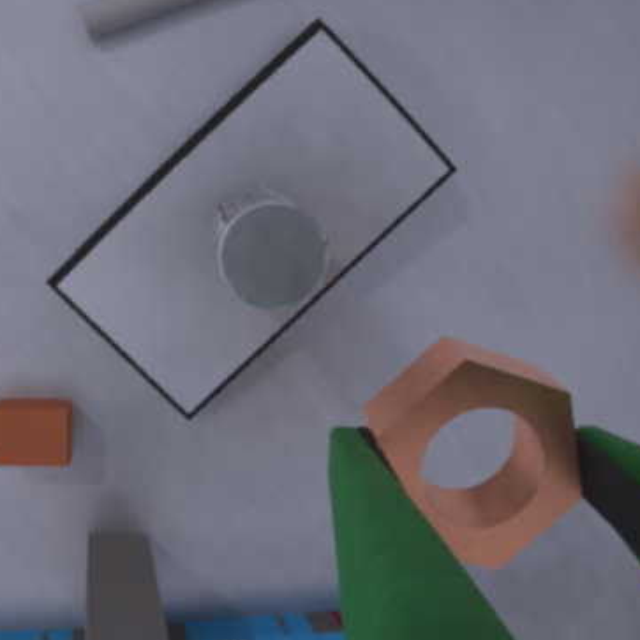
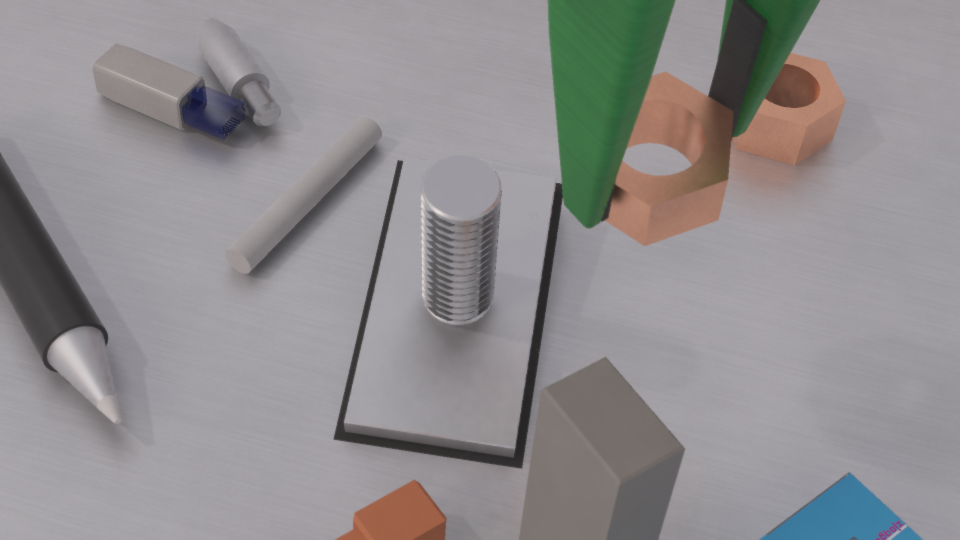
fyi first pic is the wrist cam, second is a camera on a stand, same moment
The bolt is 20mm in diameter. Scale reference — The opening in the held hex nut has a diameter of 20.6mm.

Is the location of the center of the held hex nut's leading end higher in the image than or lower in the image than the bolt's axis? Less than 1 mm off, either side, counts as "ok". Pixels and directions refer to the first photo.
Lower
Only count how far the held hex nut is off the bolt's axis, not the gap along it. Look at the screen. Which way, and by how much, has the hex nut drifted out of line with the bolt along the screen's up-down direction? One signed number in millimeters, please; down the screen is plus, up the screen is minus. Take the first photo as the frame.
+30 mm
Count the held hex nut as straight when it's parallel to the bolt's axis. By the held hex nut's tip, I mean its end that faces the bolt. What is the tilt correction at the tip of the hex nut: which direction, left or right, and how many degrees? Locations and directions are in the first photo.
Left, 4°
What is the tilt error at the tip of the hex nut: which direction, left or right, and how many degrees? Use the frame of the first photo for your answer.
Right, 4°
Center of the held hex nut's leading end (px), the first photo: x=460, y=435
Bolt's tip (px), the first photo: x=273, y=256
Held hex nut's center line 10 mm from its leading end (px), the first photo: x=473, y=454
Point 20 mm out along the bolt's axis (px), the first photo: x=285, y=273
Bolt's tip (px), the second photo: x=461, y=185
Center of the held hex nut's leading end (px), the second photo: x=652, y=179
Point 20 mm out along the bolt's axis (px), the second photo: x=463, y=134
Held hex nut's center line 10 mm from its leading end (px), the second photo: x=655, y=154
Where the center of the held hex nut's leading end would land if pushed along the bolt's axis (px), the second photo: x=646, y=202
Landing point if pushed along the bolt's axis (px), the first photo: x=446, y=418
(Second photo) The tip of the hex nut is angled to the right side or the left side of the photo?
It is angled to the right side.
